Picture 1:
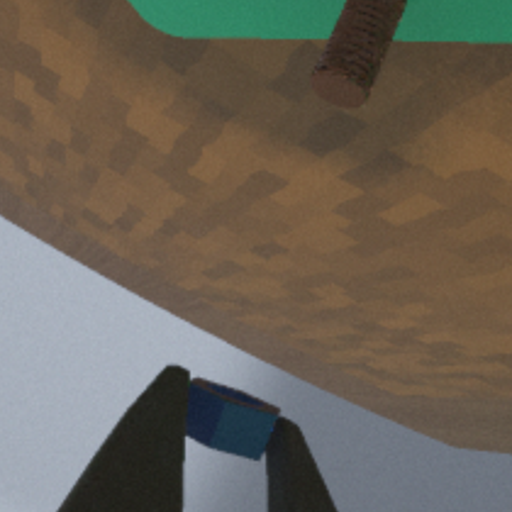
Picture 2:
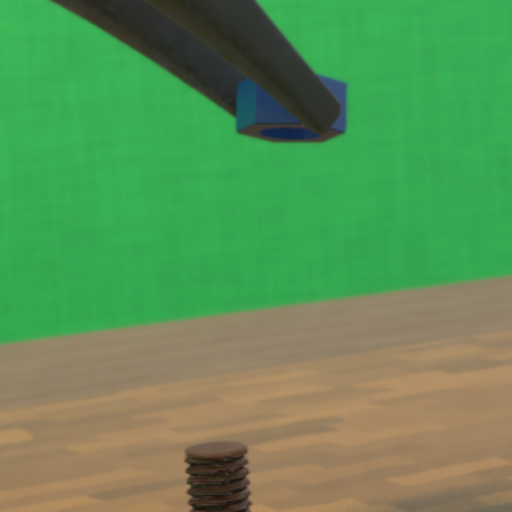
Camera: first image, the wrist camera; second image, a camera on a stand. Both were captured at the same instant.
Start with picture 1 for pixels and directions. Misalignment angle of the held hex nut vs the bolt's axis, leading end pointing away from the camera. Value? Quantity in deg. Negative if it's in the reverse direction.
-13
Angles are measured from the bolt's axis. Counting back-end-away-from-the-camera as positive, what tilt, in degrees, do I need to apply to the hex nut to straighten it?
-13 degrees
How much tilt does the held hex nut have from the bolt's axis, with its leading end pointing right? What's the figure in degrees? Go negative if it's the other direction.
-4
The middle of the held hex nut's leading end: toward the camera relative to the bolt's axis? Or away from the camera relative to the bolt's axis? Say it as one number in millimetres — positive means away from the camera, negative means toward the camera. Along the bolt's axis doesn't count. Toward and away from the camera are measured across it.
+27
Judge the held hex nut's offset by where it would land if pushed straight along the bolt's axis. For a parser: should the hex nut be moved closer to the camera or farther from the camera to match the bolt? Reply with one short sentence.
It should be moved closer to the camera.
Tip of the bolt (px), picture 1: [337, 91]
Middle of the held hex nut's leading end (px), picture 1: [235, 394]
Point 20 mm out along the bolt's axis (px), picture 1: [287, 201]
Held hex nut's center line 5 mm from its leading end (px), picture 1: [224, 421]
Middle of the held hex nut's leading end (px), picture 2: [290, 133]
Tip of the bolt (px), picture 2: [215, 447]
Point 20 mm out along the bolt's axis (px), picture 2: [206, 315]
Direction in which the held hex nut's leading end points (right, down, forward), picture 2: [-0.03, 0.97, -0.23]
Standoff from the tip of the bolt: 46 mm
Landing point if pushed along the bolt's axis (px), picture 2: [311, 414]
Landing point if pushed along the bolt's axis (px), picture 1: [338, 167]
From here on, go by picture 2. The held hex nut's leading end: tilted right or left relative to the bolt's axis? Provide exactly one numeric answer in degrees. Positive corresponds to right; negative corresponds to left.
-6
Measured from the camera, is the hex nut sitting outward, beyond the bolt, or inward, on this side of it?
Outward
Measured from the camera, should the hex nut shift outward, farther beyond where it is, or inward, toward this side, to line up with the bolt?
Inward
